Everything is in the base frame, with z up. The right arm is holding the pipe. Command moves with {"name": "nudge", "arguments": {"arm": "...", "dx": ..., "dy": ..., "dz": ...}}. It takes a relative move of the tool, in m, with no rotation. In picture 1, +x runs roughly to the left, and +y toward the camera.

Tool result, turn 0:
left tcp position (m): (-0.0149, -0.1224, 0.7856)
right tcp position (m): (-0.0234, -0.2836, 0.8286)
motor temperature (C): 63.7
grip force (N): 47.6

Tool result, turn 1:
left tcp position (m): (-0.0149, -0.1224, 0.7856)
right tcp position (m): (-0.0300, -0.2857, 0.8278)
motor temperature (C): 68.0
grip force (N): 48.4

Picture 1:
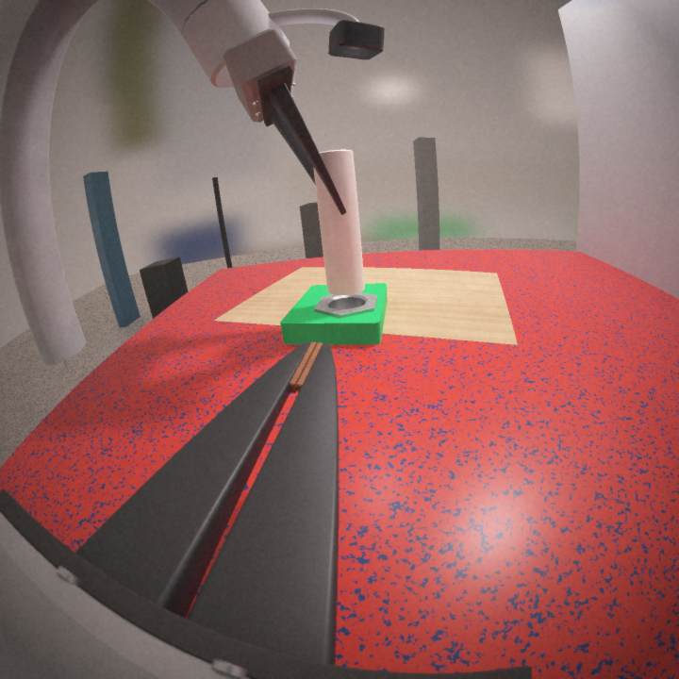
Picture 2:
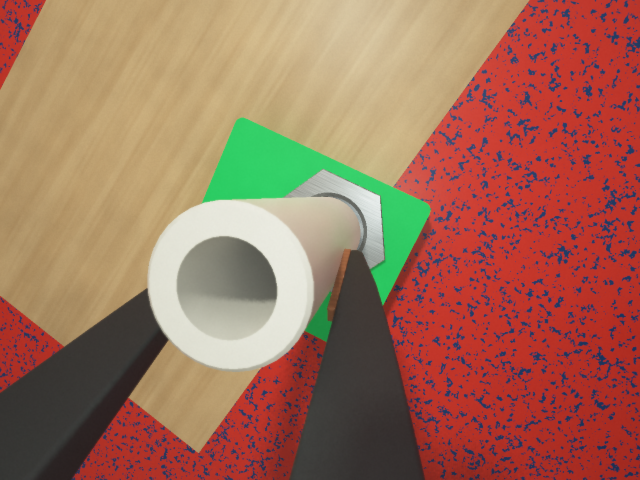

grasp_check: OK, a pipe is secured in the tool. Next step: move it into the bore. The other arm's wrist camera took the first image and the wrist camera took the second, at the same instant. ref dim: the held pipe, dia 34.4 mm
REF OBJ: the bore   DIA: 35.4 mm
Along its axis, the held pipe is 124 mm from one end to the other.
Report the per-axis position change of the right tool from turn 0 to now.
(-0.0066, -0.0021, -0.0008)
